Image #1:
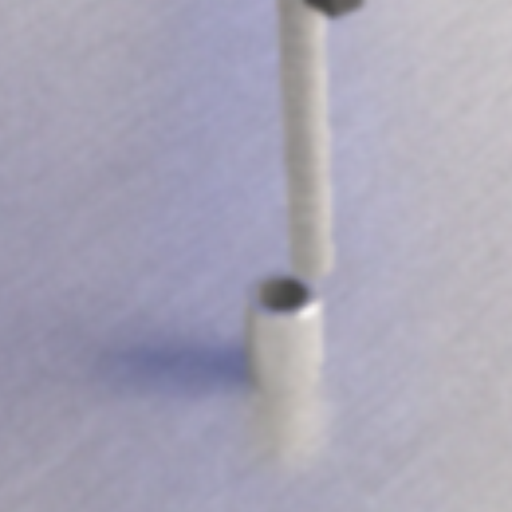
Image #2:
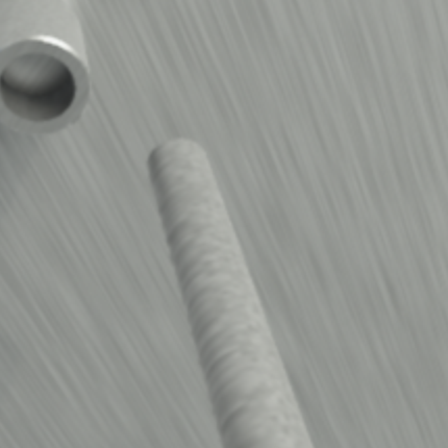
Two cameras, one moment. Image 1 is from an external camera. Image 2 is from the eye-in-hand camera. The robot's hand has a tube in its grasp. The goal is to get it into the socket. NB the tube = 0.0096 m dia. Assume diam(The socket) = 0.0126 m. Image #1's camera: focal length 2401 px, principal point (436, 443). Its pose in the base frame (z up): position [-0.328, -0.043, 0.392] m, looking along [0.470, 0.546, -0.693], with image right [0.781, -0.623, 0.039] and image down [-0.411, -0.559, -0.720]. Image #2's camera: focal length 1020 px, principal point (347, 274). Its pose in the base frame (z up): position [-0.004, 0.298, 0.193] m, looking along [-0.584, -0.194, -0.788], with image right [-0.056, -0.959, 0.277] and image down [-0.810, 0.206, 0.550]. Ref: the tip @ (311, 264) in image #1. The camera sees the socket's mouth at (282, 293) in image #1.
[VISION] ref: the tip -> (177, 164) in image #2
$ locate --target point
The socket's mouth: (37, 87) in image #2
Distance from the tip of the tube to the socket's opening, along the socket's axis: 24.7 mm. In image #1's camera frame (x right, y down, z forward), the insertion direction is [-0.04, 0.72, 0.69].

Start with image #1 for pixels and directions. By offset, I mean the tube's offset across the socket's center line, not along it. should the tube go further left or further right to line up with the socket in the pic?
further left

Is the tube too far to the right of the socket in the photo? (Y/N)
Y

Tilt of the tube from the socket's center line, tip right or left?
right

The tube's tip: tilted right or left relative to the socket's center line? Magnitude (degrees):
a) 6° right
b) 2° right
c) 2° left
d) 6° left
b

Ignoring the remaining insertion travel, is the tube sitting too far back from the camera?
No.

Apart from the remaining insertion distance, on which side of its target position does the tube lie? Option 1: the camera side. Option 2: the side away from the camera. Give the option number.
1

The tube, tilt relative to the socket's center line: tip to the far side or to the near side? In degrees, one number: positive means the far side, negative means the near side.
2

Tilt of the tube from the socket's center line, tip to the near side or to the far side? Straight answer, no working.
far side
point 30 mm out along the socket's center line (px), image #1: (281, 193)
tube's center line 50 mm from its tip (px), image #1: (303, 85)
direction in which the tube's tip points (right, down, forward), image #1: [-0.01, 0.70, 0.72]
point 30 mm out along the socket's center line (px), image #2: (45, 170)
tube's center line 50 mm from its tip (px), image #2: (243, 374)
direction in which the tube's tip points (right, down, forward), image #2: [-0.29, -0.59, 0.76]
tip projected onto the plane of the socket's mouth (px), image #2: (156, 99)
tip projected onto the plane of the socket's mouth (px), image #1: (310, 347)
